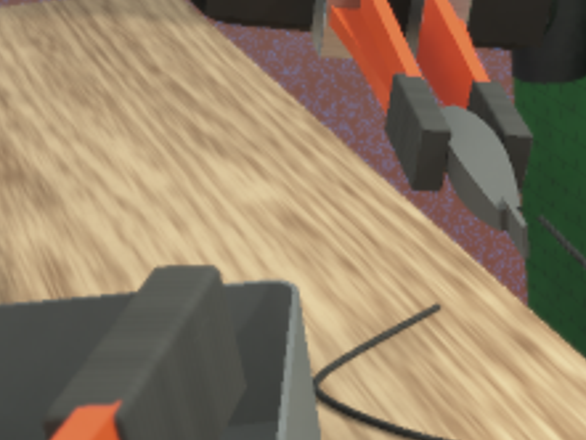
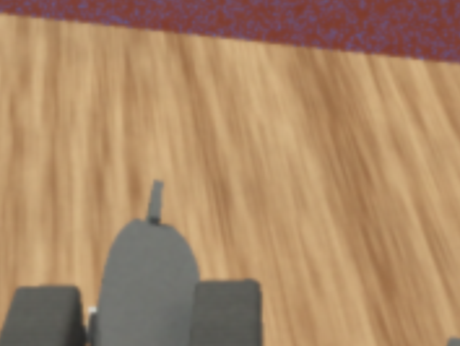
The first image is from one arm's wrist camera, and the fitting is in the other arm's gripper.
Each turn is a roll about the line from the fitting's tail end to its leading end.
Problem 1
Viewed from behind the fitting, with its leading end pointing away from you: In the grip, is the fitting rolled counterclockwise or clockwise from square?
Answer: Clockwise

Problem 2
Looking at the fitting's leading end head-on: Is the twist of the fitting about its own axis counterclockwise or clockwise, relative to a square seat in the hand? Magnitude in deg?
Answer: Counterclockwise, 15°
